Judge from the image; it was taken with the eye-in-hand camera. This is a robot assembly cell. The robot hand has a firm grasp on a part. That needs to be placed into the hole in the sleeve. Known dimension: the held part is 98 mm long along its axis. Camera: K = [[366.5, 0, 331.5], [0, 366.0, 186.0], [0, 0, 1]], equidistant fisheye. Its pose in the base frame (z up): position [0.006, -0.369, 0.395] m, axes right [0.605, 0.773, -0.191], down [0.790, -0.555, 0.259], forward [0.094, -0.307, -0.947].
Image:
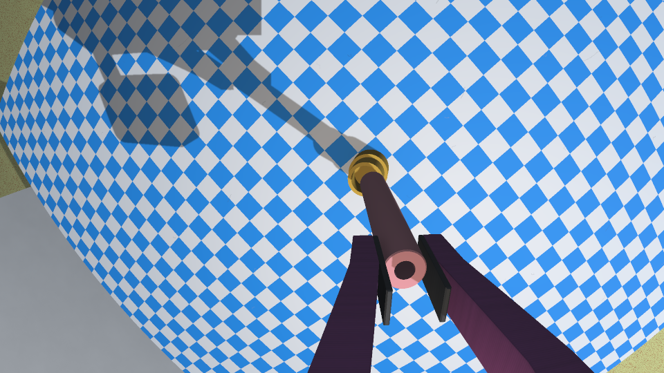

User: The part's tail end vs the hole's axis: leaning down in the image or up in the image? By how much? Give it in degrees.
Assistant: down, 1 degree
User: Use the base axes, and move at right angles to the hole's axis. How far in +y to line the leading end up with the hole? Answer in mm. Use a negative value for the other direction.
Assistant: -4
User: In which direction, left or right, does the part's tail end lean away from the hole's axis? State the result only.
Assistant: right
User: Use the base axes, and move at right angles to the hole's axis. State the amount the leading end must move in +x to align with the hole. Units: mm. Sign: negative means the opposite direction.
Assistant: -3
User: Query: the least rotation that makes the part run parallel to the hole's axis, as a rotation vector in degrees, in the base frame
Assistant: [8, -8, 0]
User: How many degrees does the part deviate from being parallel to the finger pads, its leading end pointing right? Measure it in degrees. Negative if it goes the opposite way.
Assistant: 0
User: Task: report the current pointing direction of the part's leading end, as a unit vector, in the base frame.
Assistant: [-0.14, -0.14, -0.98]
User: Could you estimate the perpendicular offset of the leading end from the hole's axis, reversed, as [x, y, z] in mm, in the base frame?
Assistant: [-3.3, -4.1, 0.0]
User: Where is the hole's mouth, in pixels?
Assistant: [365, 179]
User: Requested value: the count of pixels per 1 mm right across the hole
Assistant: 1.7
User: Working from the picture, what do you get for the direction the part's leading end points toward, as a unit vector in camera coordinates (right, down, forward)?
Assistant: [0.00, -0.29, 0.96]
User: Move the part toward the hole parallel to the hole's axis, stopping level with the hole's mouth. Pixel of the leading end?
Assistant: [374, 180]
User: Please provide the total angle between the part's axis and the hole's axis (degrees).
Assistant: 11 degrees
